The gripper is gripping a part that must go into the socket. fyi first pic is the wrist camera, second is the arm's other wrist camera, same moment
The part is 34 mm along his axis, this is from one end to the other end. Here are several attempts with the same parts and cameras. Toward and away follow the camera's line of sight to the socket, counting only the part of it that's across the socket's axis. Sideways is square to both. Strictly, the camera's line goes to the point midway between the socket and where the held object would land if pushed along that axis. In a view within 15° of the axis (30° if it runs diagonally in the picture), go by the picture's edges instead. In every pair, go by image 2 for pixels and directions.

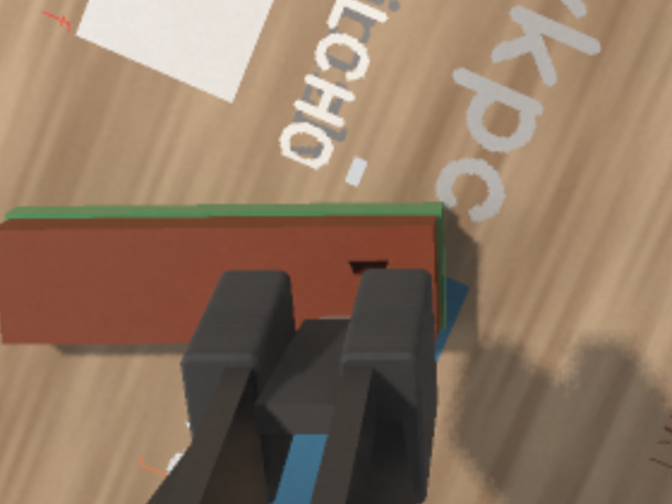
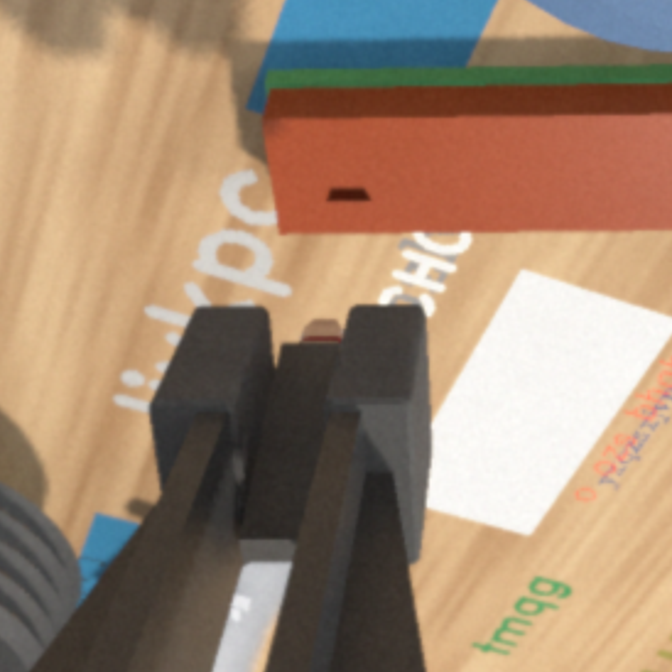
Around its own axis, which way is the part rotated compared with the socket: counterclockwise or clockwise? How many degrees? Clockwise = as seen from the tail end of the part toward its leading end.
0°

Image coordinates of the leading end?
[325, 322]

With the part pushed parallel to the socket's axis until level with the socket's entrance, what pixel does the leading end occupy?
[348, 195]

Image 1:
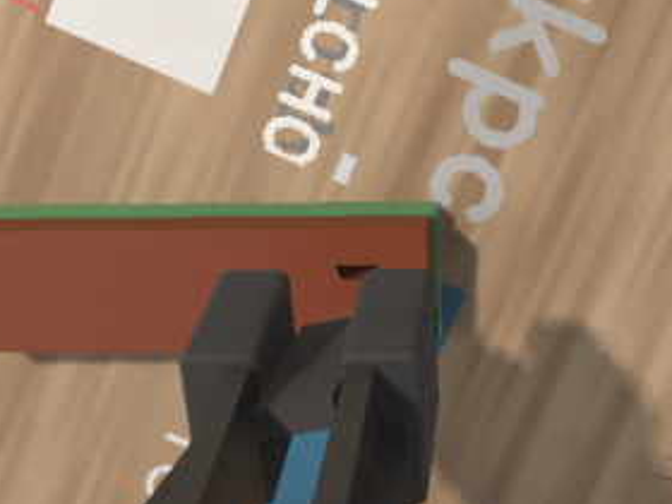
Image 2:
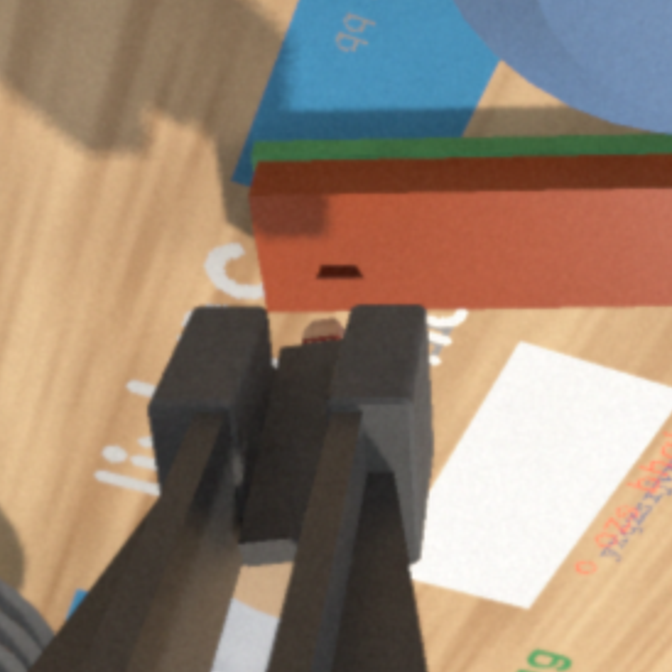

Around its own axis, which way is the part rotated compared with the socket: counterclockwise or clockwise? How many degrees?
9° counterclockwise

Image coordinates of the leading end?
[325, 322]

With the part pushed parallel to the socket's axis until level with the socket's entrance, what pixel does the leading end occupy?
[336, 255]

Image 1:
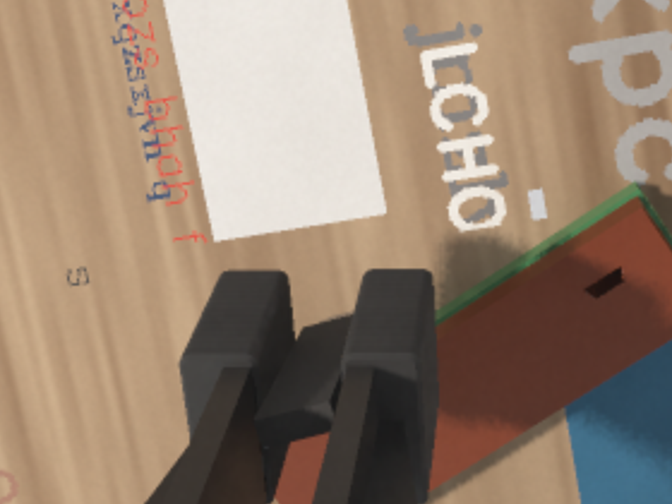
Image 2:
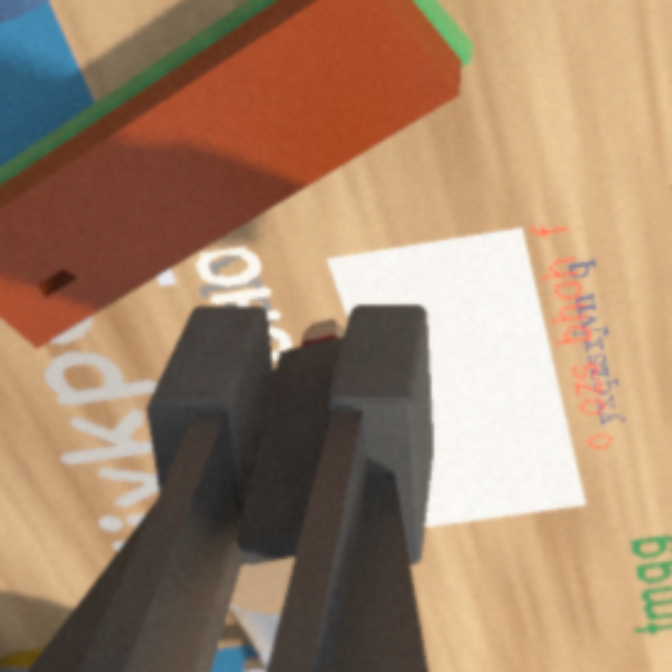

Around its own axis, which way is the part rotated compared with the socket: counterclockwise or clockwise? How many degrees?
19° clockwise

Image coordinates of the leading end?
[324, 324]

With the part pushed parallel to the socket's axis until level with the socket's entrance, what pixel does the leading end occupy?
[334, 272]

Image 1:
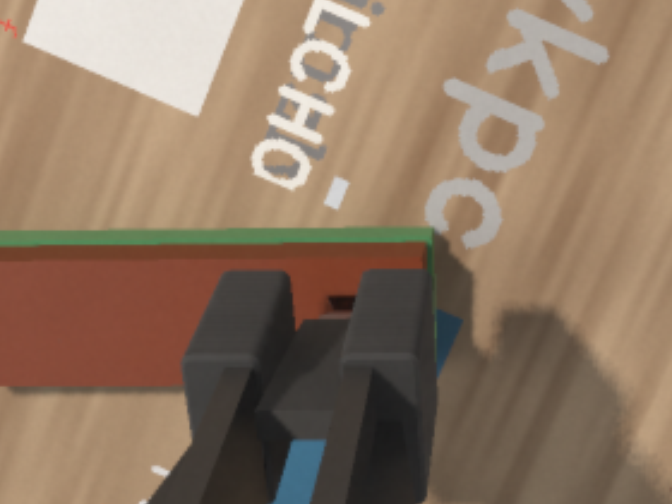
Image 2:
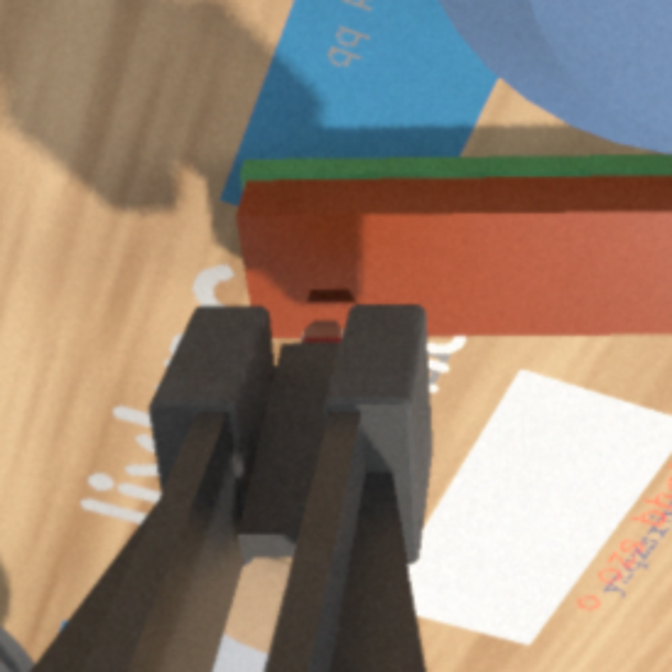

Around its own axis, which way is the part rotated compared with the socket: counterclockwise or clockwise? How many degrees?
0°

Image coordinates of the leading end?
[325, 324]

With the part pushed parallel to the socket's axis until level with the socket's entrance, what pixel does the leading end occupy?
[331, 295]

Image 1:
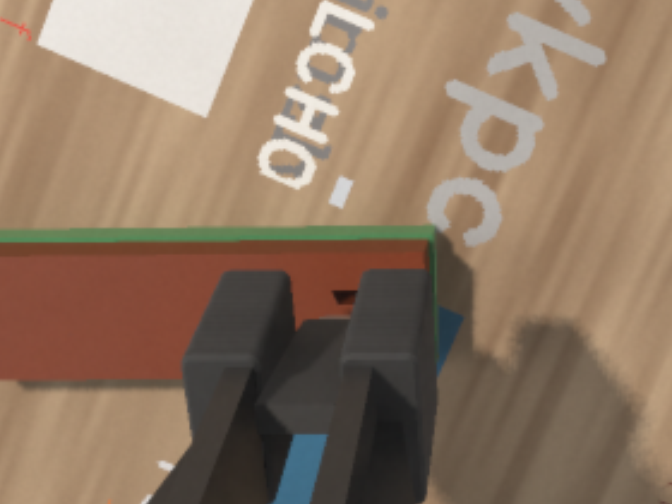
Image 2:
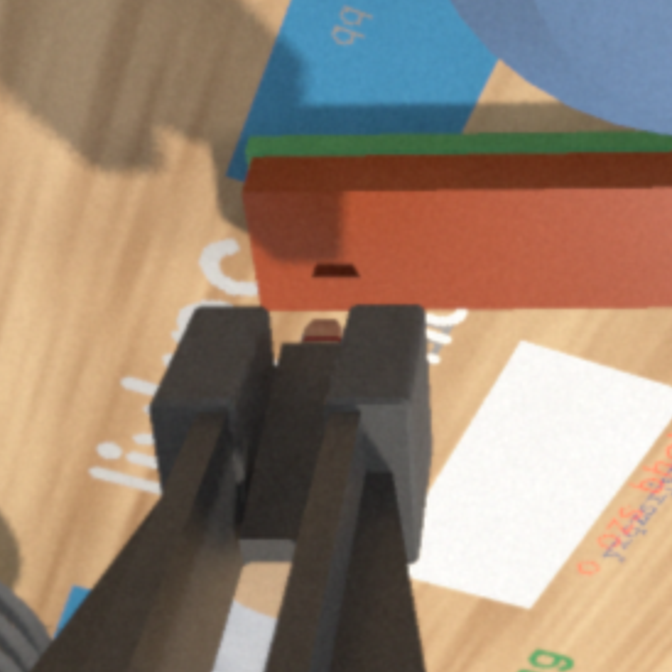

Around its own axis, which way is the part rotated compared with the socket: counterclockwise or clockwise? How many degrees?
0°

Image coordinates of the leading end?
[325, 322]

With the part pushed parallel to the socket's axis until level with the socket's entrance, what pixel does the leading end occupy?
[334, 270]

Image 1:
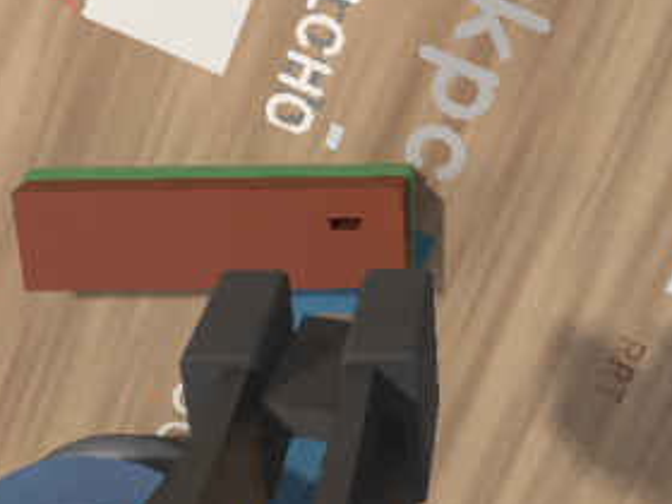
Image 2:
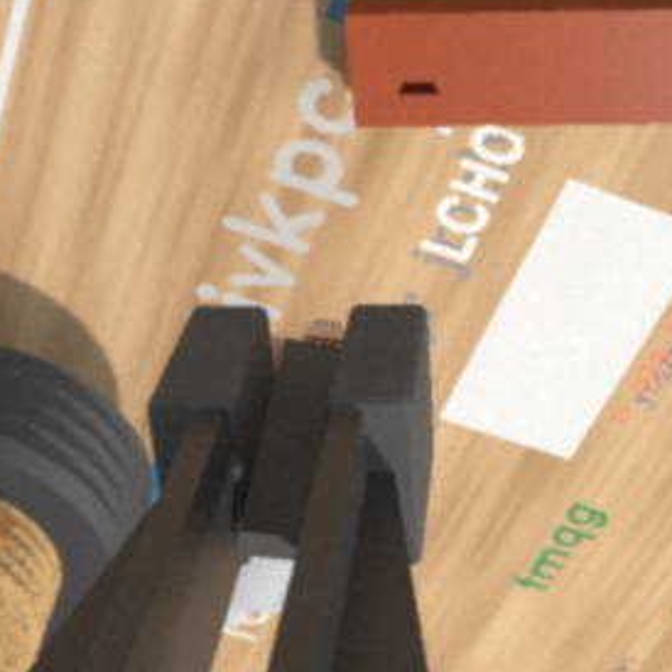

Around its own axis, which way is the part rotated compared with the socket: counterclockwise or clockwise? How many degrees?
9° clockwise

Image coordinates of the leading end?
[327, 323]

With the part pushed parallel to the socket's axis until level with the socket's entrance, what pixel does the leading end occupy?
[371, 115]
